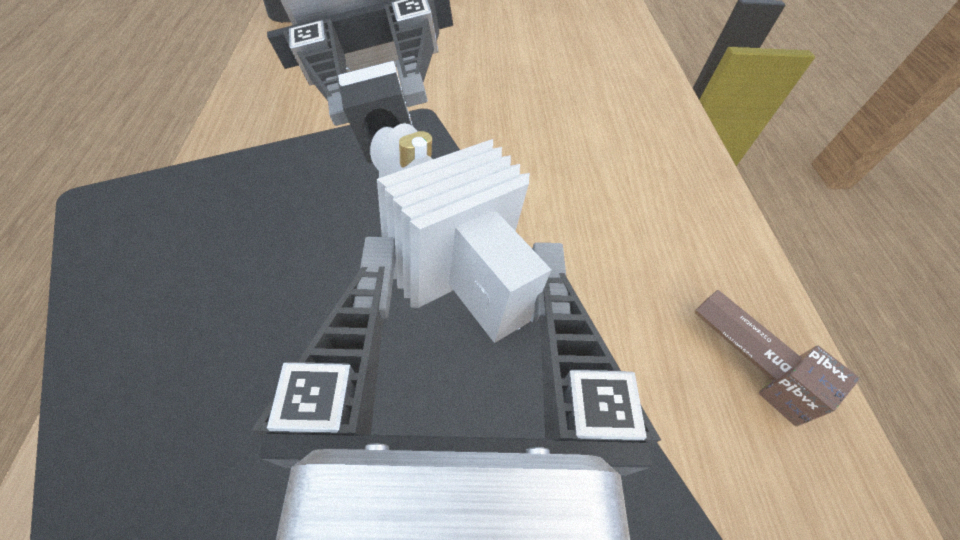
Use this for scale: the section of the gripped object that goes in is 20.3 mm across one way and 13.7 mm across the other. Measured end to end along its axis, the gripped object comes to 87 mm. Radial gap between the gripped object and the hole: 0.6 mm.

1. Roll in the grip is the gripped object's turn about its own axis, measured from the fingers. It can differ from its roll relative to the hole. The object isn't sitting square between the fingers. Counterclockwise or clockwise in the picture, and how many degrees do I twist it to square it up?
Counterclockwise, 5.2°
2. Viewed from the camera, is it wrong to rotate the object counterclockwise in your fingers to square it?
No
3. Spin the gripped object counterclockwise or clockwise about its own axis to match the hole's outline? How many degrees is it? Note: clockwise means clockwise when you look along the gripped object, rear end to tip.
14.8 degrees counterclockwise
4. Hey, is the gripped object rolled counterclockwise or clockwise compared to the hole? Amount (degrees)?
14.8 degrees clockwise
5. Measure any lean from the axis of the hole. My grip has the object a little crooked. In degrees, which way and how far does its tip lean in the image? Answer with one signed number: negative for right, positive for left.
21.0°
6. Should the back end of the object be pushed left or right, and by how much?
Left, 21.0°
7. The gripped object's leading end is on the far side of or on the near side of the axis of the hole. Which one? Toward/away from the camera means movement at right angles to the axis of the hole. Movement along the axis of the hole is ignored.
Near side
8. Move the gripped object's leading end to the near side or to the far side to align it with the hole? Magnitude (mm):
2.9 mm to the far side
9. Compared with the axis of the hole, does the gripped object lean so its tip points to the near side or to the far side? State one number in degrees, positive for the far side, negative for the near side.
1.3
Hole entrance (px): x=383, y=131
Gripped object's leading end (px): x=385, y=148
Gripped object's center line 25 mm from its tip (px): x=417, y=186
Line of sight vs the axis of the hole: 39.5 degrees
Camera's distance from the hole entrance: 19.4 cm
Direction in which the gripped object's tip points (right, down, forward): [-0.57, -0.69, 0.45]
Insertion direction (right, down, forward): [-0.24, -0.83, 0.51]
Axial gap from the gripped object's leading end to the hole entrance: 13.7 mm
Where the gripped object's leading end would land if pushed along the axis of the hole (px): x=381, y=125
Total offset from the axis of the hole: 2.9 mm
